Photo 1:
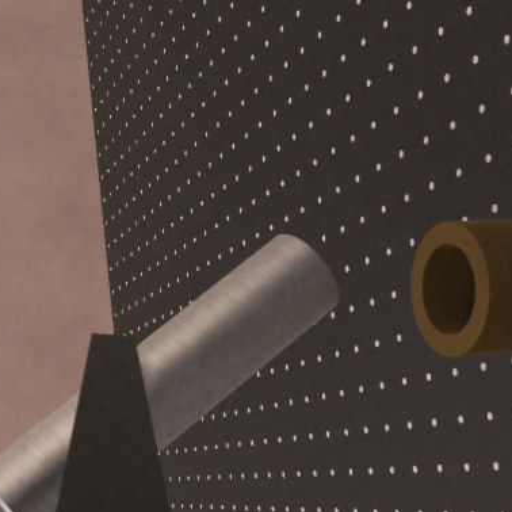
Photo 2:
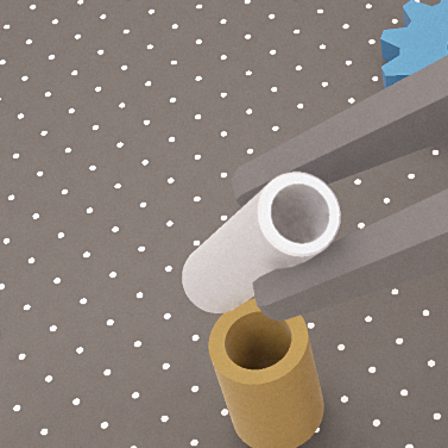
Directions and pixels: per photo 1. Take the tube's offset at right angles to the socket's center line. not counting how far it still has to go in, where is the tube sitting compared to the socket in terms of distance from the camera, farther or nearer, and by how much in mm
farther, 3 mm
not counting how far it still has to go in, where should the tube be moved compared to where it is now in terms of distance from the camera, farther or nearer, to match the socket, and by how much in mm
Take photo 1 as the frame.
nearer, 3 mm
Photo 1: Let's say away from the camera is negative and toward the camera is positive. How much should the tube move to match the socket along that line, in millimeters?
+3 mm
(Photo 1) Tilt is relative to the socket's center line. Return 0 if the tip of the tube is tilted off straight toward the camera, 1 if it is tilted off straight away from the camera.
1
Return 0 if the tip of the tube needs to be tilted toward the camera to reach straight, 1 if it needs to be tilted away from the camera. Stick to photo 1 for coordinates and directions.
0
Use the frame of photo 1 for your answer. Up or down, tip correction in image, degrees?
Down 32°
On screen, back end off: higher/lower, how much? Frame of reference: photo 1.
Lower, 32°
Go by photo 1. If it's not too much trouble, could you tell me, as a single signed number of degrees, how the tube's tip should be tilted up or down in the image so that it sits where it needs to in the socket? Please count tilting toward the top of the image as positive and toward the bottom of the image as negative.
-32°
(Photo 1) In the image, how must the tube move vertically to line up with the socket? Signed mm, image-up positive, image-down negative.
-4 mm
